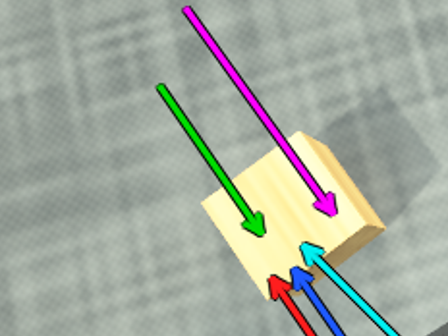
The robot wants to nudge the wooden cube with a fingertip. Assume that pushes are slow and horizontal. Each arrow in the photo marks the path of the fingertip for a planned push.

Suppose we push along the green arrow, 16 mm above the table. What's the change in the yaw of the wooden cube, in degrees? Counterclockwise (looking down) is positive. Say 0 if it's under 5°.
61
